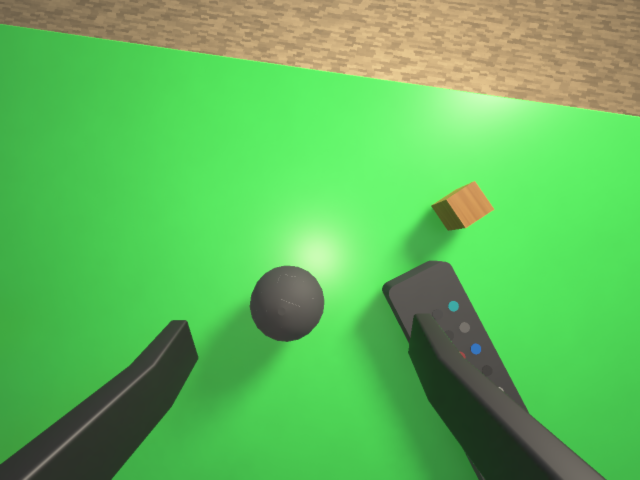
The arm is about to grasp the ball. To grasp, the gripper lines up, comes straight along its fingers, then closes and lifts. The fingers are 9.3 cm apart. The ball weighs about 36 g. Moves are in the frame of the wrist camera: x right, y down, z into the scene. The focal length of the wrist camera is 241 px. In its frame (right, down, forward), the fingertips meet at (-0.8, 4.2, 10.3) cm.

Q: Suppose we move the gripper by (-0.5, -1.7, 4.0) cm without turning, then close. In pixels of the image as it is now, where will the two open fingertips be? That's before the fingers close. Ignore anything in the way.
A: (220, 284) and (376, 279)

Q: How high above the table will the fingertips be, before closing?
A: 4.2 cm

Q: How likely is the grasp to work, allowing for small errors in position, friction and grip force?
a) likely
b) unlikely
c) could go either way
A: b
